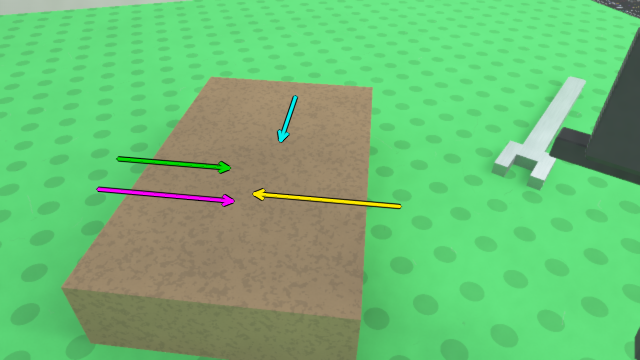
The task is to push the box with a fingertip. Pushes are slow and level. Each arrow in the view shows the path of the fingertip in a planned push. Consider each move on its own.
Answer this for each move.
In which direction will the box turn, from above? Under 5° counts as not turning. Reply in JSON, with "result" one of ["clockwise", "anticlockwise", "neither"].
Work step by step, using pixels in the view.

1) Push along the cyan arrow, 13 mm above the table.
Center of mass: (263, 186)
Path: (295, 97) to (280, 140)
Looking along the push, its line passes 1 mm right of the center of mass.
That leaves almost no lever to turn it.
Answer: {"result": "neither"}

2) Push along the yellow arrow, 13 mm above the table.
Center of mass: (263, 186)
Path: (399, 206) to (254, 193)
Looking along the push, its line passes 1 mm left of the center of mass.
That leaves almost no lever to turn it.
Answer: {"result": "neither"}
